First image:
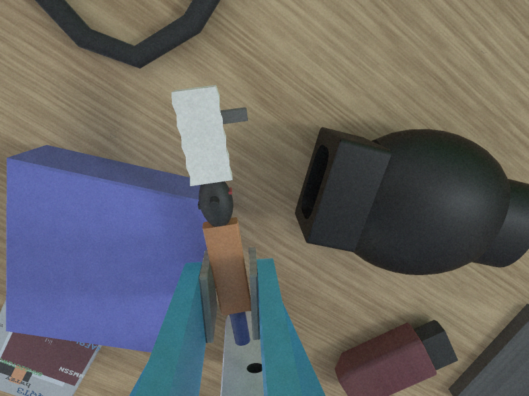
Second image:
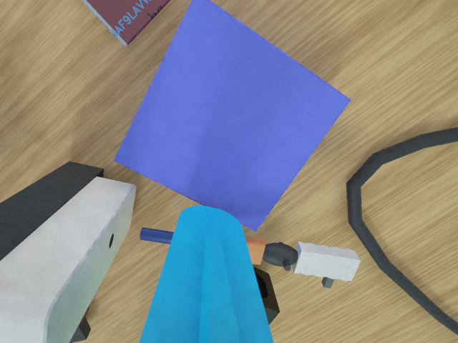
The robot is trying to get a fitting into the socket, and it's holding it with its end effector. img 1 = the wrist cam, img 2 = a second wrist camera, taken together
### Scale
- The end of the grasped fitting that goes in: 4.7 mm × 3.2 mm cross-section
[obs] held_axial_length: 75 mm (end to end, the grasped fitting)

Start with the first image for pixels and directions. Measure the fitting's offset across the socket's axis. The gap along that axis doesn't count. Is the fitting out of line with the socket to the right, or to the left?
left
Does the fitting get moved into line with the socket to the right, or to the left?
right
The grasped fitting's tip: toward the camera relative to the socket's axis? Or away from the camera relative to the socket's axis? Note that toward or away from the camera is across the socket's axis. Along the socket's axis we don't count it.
away
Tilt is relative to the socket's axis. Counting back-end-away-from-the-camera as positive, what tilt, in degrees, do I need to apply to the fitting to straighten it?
4 degrees
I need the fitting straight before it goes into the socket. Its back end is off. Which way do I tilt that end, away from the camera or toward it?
Away from the camera.
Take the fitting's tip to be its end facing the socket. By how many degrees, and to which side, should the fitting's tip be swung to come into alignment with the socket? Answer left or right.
5 degrees, left
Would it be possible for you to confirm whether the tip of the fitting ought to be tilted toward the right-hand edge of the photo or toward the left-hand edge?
It ought to be tilted toward the left-hand edge.
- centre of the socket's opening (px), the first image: [255, 367]
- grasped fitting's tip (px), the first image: [242, 341]
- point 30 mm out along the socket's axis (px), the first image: [251, 287]
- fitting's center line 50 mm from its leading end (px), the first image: [214, 195]
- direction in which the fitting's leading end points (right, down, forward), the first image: [0.11, 0.91, 0.41]
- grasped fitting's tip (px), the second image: [141, 233]
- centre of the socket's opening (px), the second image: [111, 240]
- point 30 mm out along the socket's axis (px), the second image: [199, 256]
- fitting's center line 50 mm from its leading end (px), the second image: [284, 255]
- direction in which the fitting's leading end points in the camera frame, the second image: [-0.99, -0.16, -0.05]
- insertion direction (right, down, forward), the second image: [-0.96, -0.22, -0.15]
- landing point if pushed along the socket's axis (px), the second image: [114, 228]
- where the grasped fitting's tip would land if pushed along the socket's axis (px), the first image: [244, 363]
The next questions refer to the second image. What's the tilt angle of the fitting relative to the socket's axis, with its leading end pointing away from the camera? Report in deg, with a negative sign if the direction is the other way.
+6
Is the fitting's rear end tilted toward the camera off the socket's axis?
yes
